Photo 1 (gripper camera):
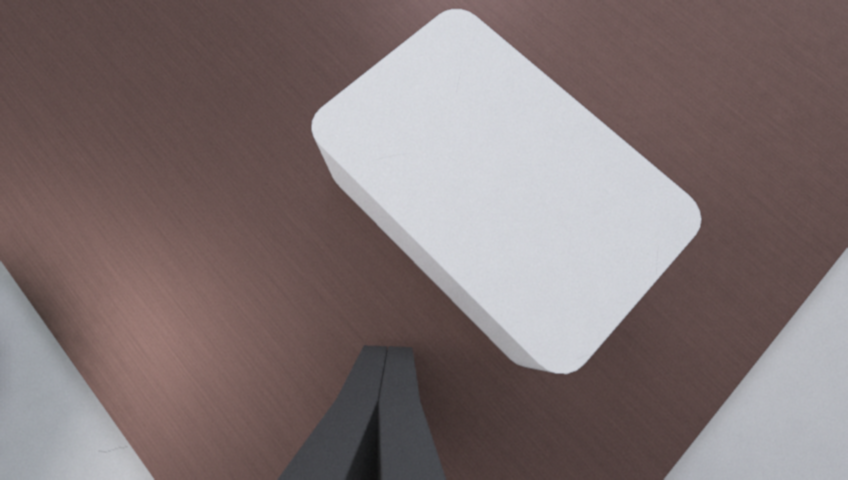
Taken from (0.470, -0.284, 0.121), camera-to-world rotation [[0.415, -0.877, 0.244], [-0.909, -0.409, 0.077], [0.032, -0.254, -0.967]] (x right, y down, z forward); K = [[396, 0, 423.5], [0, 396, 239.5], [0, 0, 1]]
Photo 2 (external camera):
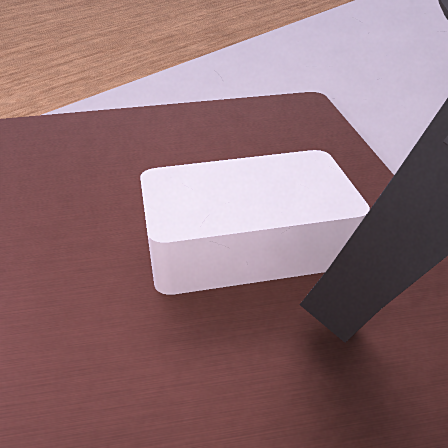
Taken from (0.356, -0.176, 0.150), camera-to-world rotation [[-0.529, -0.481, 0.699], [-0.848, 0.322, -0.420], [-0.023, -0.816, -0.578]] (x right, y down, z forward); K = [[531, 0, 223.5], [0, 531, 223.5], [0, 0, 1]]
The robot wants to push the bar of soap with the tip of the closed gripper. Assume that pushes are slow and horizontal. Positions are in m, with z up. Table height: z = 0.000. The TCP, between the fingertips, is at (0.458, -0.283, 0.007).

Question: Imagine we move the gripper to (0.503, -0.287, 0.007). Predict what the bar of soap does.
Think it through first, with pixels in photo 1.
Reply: The push goes from (386, 382) to (465, 246).
In photo 1, it goes mostly up.
The center of mass is at (493, 188). Projected to the push's height, it's at (488, 197).
The push's line passes through the center of mass.
Pushing up, through the center of mass, slides it with almost no turn.
Answer: It slides along with almost no turn.

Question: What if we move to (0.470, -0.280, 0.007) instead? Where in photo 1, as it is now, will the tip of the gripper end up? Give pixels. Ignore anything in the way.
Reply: (395, 339)

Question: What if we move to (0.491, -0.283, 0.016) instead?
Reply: (437, 269)

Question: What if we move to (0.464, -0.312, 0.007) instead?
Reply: (492, 411)

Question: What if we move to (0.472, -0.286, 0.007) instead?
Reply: (419, 342)
